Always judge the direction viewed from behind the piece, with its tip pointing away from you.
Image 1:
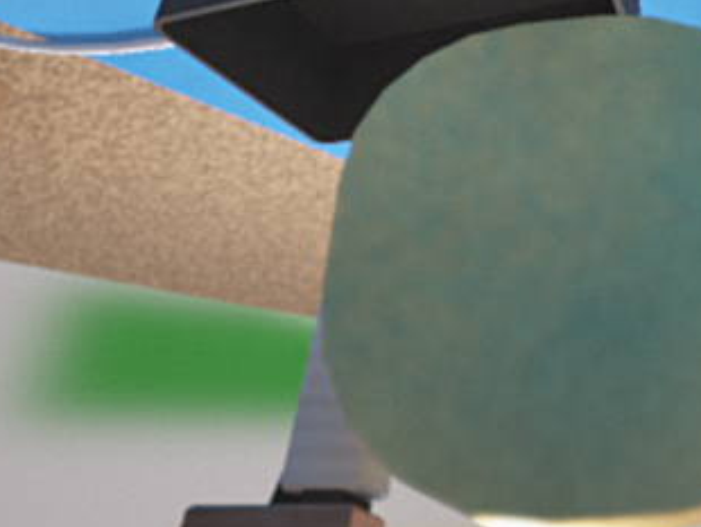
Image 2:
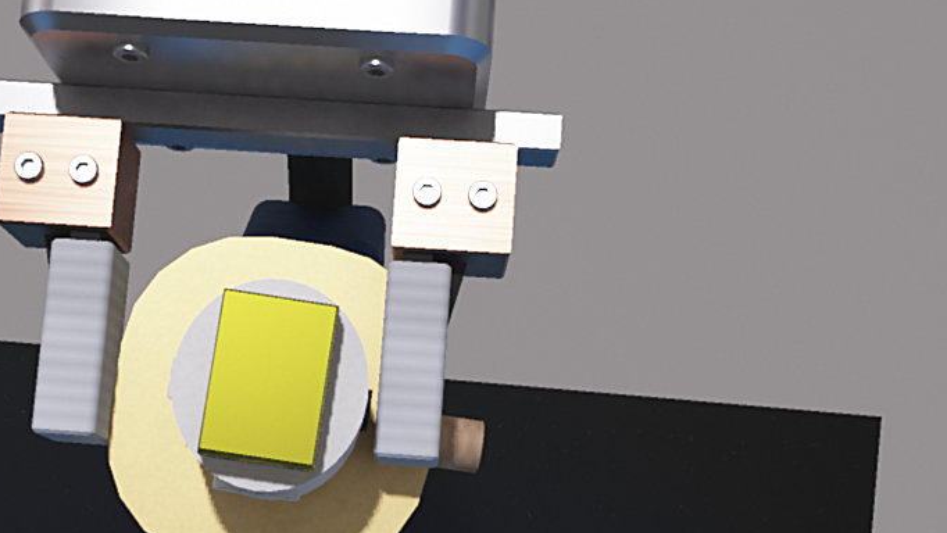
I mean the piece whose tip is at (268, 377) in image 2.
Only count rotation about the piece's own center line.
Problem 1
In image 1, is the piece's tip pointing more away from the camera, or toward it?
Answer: away
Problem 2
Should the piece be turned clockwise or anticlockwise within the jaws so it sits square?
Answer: clockwise
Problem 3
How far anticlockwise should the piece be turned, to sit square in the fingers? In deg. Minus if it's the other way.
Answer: -4
